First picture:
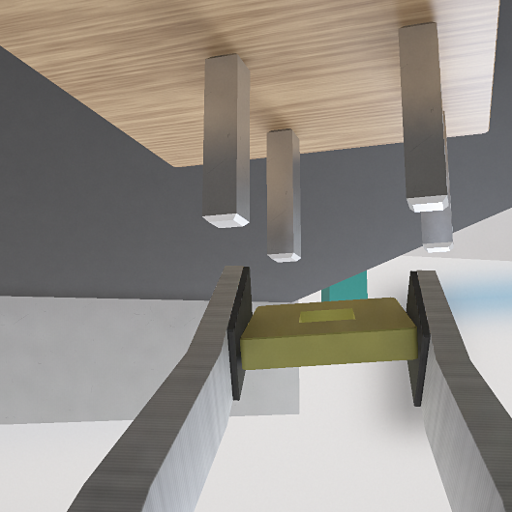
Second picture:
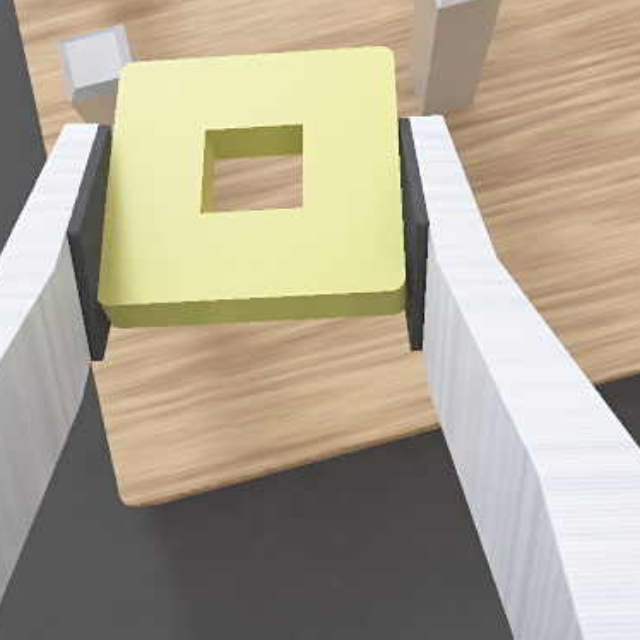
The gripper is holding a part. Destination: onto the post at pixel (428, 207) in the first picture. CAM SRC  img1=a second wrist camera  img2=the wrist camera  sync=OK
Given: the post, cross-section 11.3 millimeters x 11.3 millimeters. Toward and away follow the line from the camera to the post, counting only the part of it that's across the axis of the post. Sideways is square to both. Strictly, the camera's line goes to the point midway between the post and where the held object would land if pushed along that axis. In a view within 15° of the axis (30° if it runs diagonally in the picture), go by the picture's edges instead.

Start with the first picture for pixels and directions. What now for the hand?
Tilt the part's tail end 17.4° towards the camera, pivoting on its leading end. Twist it 13.1° counterclockwise, as seen from its tail end. Move the part 26.2 mm right and 36.5 mm away from the camera. Then guide it straight on.
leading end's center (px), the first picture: (326, 315)
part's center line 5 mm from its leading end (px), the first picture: (328, 337)
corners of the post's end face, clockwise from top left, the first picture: (412, 204), (442, 202), (443, 209), (415, 212)
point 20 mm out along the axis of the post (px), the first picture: (432, 276)
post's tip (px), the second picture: (94, 59)
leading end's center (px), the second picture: (260, 196)
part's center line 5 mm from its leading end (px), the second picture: (254, 173)
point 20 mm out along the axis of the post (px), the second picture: (59, 4)
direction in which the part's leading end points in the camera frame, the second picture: [0.08, 0.49, 0.87]
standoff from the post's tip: 33.8 mm
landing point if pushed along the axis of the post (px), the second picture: (281, 255)
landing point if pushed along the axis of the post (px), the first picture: (323, 170)
